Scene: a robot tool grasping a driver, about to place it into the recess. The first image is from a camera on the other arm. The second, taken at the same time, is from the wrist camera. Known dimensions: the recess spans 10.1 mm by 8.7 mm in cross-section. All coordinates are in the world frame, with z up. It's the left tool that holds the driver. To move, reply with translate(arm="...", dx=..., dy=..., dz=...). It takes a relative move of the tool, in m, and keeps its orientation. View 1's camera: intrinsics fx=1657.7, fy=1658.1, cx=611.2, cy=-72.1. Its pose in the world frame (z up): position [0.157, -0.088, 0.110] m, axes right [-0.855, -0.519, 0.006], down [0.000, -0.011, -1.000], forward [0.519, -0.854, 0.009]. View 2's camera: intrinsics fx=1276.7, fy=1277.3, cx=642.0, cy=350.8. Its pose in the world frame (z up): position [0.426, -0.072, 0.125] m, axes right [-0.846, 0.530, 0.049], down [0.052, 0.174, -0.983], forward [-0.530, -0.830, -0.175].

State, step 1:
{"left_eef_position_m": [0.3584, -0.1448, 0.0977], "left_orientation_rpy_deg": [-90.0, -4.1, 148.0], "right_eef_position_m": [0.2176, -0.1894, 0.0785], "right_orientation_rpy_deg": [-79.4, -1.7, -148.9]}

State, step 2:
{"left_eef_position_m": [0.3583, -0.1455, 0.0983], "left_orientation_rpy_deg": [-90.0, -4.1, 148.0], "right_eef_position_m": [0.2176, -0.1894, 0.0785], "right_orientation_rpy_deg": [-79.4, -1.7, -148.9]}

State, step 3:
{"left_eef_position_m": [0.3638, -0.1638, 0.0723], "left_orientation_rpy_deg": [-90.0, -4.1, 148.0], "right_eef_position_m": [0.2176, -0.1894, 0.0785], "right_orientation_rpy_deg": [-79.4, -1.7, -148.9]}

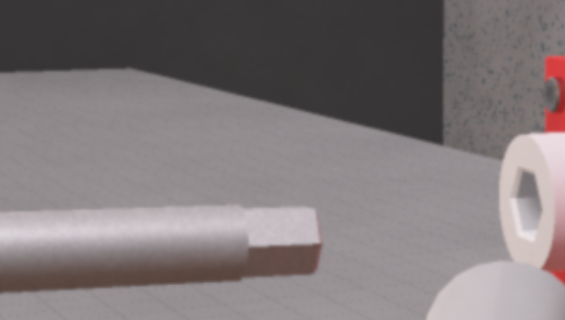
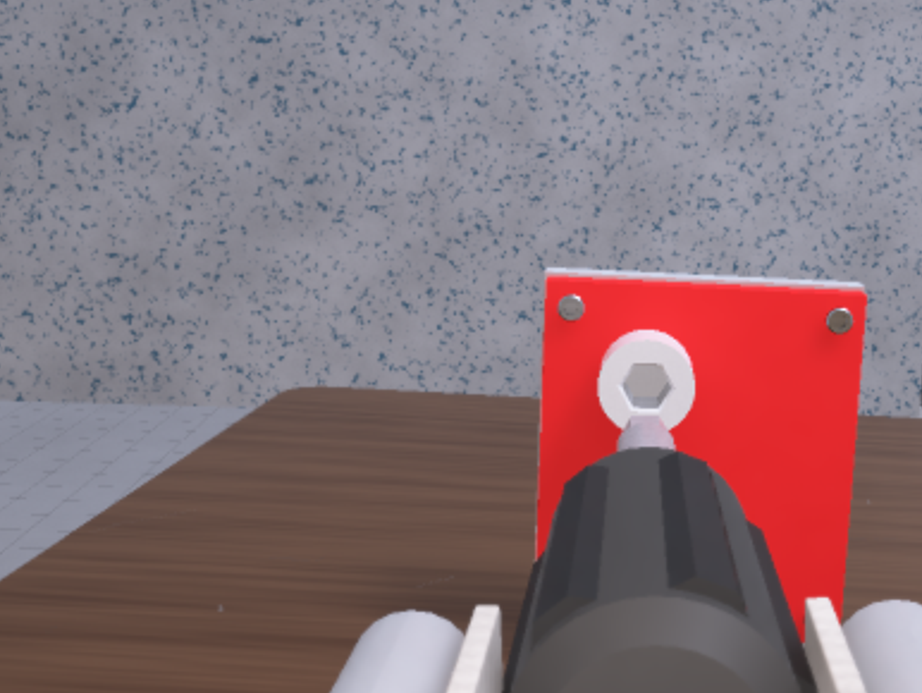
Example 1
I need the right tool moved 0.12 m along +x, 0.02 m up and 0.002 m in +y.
translate(arm="right", dx=0.1200, dy=0.0020, dz=0.0200)
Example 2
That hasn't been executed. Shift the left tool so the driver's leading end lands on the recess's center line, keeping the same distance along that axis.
translate(arm="left", dx=-0.0002, dy=0.0001, dz=0.0028)
